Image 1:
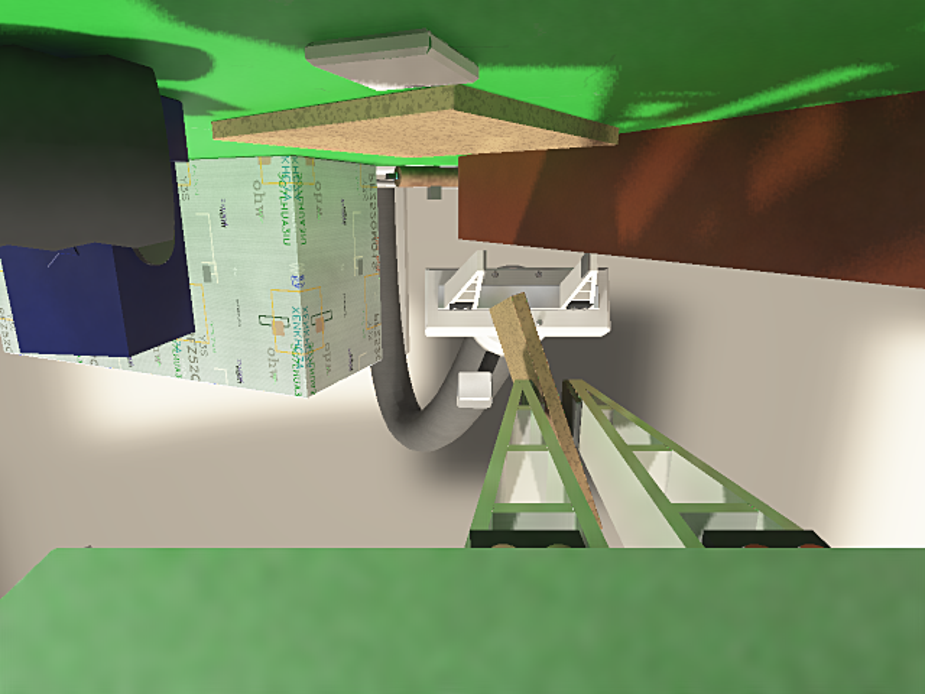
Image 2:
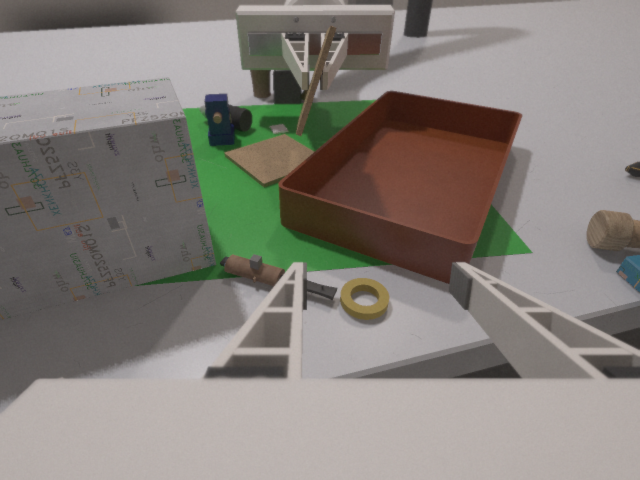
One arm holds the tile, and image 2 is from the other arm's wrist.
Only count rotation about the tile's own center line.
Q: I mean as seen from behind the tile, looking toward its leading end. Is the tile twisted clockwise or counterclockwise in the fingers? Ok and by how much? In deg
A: counterclockwise, 18.7°

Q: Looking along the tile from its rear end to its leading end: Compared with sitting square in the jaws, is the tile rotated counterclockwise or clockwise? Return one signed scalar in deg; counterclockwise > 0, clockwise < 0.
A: 18.7

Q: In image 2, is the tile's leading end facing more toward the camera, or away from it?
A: toward

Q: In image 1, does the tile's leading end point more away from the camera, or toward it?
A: away
